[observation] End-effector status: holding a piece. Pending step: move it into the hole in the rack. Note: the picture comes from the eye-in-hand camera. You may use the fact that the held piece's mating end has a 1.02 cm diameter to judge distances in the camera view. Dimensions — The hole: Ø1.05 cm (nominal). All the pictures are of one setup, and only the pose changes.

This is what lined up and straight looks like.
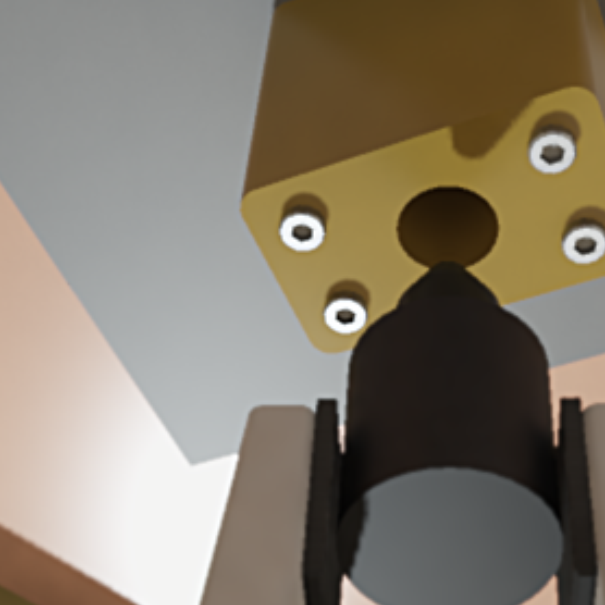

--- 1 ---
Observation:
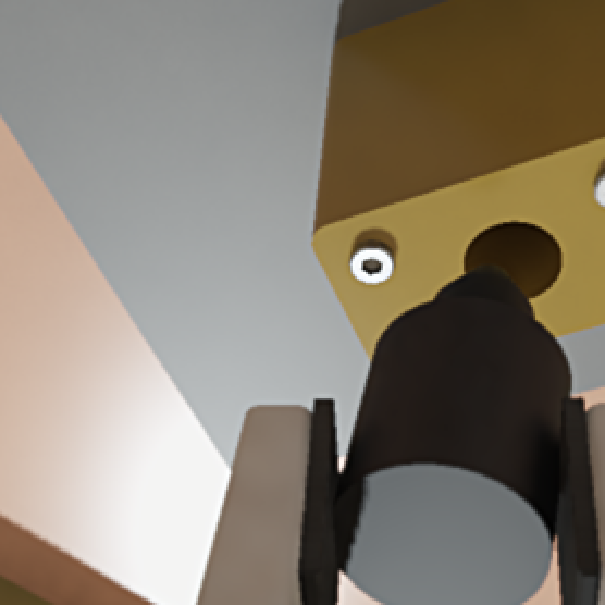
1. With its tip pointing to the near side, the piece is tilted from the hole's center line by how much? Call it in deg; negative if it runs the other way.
-1
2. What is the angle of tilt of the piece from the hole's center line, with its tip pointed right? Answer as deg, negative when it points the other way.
8
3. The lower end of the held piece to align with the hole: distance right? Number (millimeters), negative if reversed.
2.5
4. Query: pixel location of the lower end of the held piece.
(489, 281)

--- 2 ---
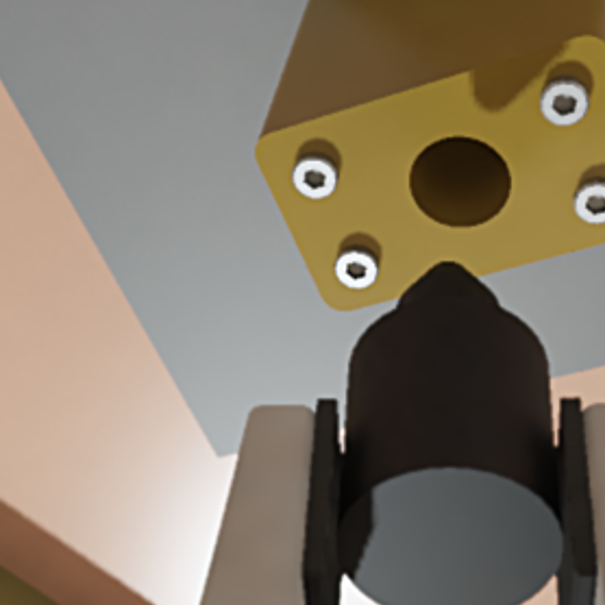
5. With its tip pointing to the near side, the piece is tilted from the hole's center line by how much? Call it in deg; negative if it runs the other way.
3
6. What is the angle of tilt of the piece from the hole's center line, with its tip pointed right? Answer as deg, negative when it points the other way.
-5
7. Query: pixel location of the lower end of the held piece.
(447, 277)

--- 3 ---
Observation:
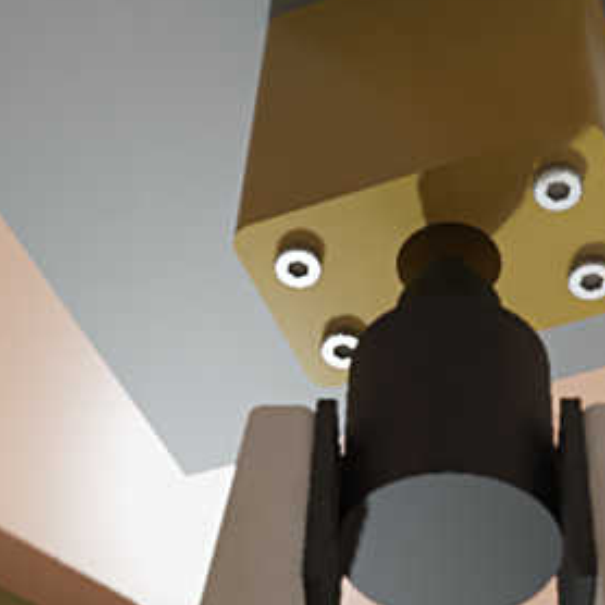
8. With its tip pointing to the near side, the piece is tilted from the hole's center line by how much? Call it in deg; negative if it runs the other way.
0
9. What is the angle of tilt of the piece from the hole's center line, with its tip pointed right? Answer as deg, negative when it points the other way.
0
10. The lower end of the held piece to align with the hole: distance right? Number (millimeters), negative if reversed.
0.0
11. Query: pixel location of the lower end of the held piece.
(449, 271)

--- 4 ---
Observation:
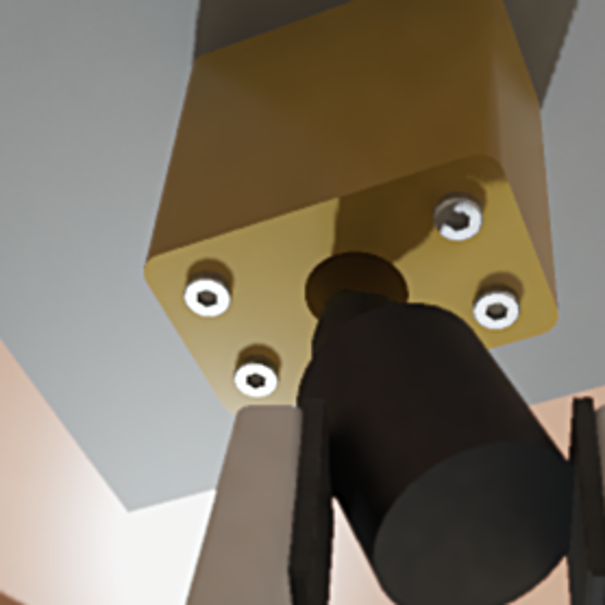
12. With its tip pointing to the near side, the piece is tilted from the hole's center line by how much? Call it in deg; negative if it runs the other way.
-7
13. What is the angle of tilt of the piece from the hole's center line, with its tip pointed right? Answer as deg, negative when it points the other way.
-20
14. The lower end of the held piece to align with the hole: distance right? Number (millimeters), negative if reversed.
1.4
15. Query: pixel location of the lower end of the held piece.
(341, 307)

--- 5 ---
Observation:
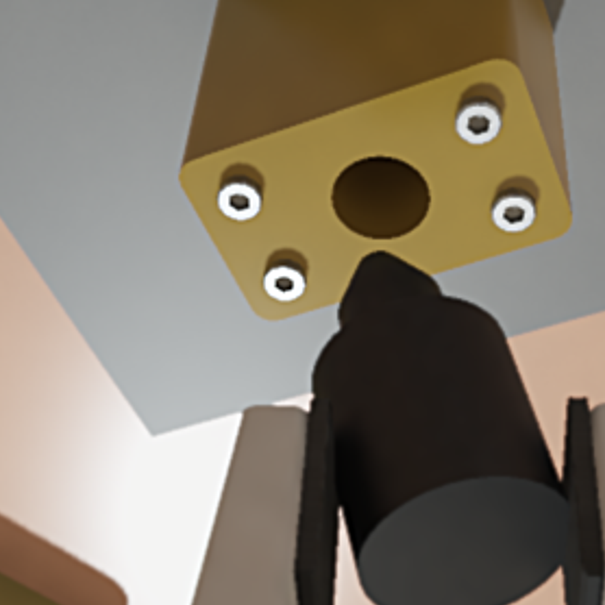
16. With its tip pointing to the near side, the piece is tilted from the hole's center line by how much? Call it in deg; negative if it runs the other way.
3
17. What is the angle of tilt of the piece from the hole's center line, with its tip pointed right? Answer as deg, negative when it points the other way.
-14
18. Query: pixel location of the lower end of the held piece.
(377, 267)

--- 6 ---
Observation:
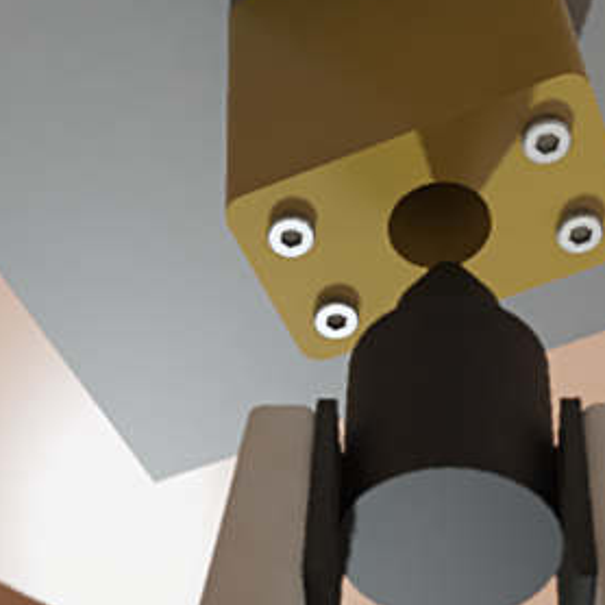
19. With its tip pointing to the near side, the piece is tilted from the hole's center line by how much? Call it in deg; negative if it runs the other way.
-1
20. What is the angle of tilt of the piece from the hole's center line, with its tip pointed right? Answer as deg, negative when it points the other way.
5
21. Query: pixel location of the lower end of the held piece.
(447, 277)

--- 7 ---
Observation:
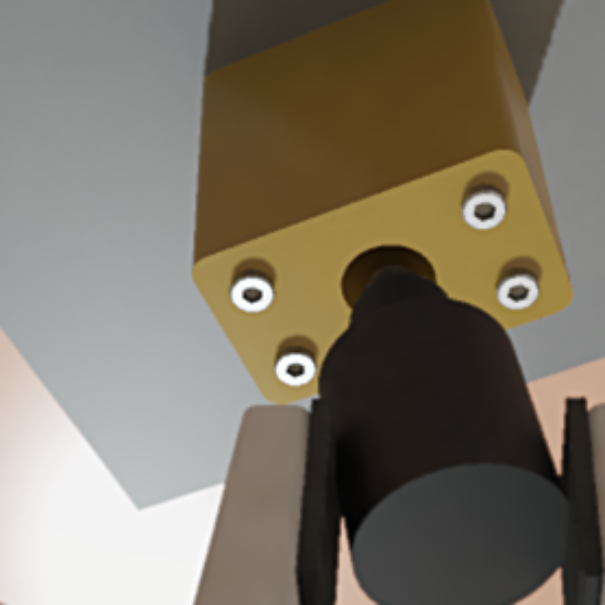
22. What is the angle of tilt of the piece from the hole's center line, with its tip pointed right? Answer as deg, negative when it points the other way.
-6
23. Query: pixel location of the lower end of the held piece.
(391, 282)
